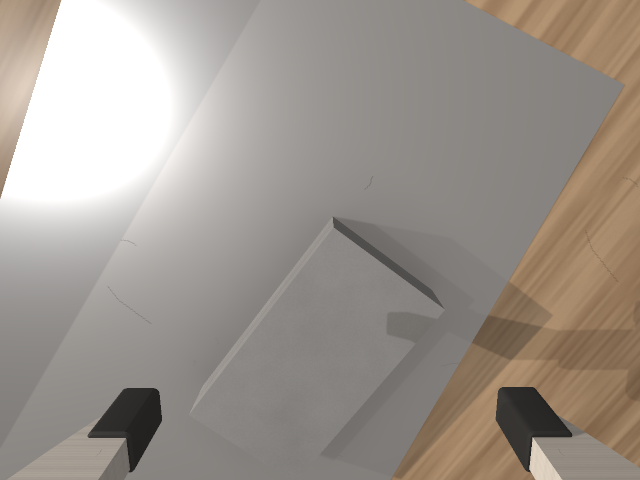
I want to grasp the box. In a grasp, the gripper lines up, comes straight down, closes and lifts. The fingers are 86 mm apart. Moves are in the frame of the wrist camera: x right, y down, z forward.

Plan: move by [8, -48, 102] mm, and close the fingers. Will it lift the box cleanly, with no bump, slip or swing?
No

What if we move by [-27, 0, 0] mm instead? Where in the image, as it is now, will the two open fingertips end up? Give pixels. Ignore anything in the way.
[58, 405] and [391, 404]

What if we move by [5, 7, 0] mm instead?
[178, 430] and [513, 430]

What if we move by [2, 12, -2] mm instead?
[166, 456] and [506, 456]

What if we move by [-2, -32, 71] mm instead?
[215, 264] and [424, 263]

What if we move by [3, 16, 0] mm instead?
[173, 468] and [508, 467]

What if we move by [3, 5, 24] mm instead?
[196, 394] and [475, 393]

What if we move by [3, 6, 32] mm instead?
[204, 387] and [468, 386]
